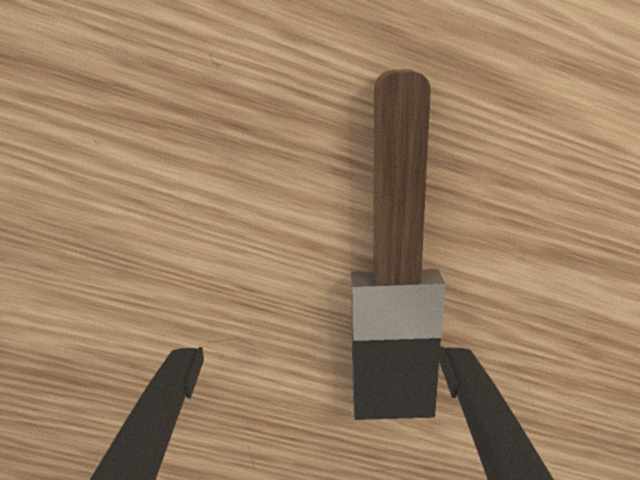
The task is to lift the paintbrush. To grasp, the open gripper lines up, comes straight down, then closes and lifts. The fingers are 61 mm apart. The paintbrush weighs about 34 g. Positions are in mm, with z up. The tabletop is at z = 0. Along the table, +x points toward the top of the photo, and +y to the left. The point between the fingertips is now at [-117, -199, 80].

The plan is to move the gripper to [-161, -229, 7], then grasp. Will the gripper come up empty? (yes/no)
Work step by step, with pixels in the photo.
Open fingertips: [319, 332] and [459, 332]
Their height above the table: 7 mm
Way in: clear.
The fingers overlap it by 6 mm from their tips.
Width at the pads: 36 mm
Once gripped, the pads press on it head-on.
Weight: about 34 g
Center of mass: [396, 288], 21 mm horizontally from the middle of where it's gripped
The pads can hold that.
Answer: no
